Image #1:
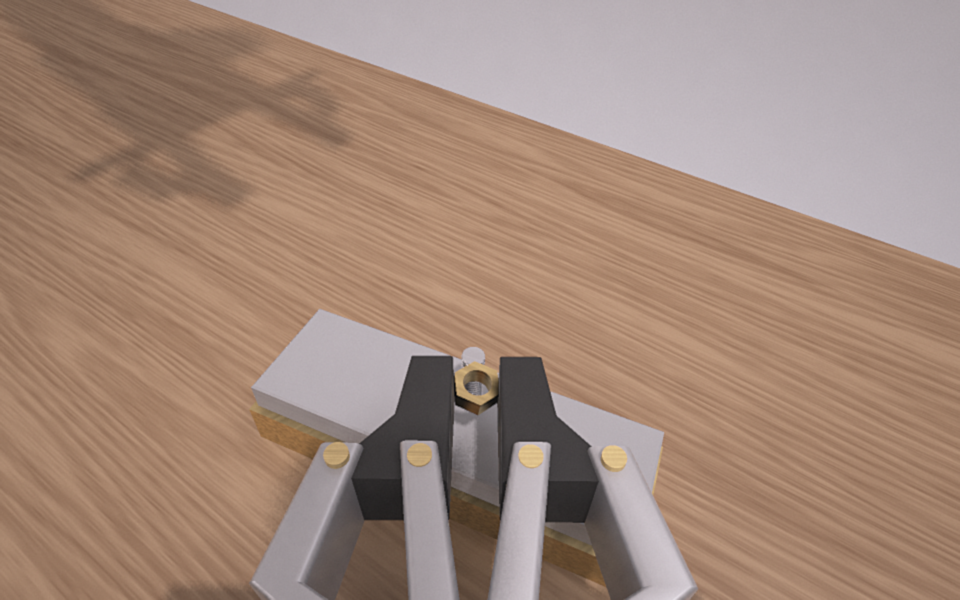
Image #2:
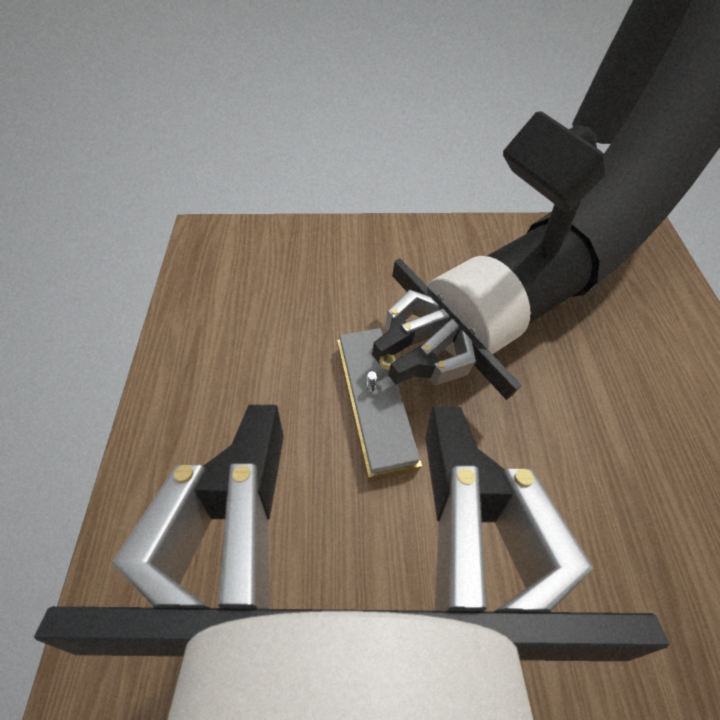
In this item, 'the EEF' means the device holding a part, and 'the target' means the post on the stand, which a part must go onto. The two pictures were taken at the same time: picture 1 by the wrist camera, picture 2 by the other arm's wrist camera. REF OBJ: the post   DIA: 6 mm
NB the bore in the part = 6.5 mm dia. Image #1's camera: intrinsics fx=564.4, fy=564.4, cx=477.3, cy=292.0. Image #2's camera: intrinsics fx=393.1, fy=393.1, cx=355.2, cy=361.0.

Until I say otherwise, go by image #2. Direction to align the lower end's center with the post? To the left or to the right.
left

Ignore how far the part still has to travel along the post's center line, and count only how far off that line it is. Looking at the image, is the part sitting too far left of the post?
No

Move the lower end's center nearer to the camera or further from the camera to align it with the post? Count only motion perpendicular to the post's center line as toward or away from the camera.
nearer
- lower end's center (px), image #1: [474, 393]
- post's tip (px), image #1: [473, 355]
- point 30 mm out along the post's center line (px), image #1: [478, 264]
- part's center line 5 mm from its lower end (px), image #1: [477, 382]
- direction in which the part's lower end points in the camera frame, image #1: [-0.12, 0.63, 0.77]
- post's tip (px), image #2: [372, 375]
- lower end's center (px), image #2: [387, 364]
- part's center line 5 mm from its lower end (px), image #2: [388, 359]
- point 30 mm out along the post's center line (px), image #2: [374, 351]
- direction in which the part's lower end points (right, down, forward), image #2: [-0.05, 0.60, 0.79]
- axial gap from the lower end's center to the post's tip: 0.20 cm
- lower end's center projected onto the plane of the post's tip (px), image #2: [387, 365]
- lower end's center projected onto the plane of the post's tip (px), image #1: [474, 399]
